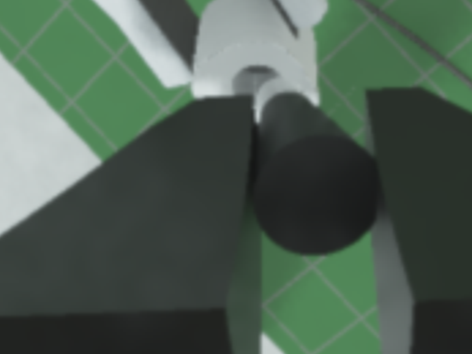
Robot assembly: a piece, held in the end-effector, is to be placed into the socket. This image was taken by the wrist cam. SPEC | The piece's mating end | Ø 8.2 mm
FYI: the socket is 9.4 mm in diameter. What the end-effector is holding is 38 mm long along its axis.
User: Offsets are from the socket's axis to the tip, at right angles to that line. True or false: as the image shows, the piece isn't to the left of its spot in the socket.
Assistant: True
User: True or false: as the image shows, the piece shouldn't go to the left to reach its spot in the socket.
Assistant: False
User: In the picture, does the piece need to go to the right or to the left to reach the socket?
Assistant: It needs to go to the left.
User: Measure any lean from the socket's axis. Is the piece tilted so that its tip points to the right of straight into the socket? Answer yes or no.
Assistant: no
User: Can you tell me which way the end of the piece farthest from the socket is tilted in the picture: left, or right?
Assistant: Right
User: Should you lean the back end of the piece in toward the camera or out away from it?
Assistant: away
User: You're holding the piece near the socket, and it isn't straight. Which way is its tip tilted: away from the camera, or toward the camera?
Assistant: away
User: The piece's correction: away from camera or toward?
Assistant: Away from the camera.
